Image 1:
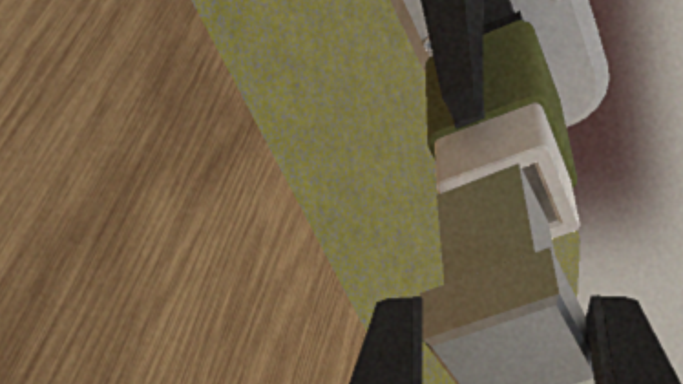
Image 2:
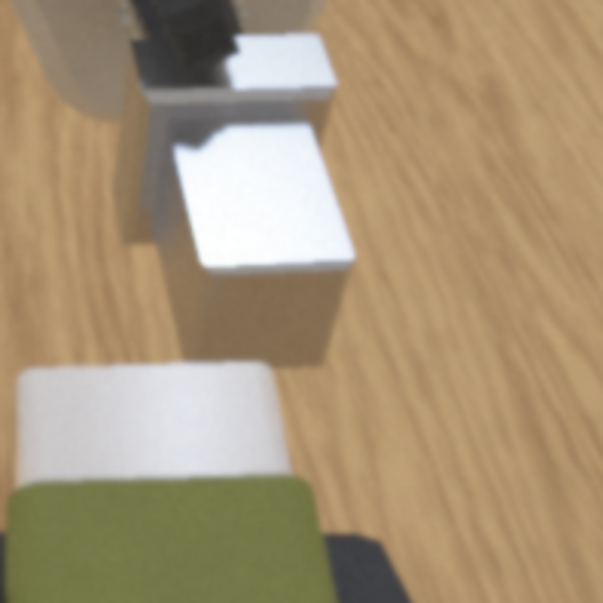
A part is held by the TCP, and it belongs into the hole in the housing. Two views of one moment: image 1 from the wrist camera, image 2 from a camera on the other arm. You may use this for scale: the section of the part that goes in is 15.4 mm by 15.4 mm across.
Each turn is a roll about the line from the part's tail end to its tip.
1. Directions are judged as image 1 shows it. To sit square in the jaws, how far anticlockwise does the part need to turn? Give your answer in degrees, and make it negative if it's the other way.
-24.9
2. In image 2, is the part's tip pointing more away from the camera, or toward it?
toward
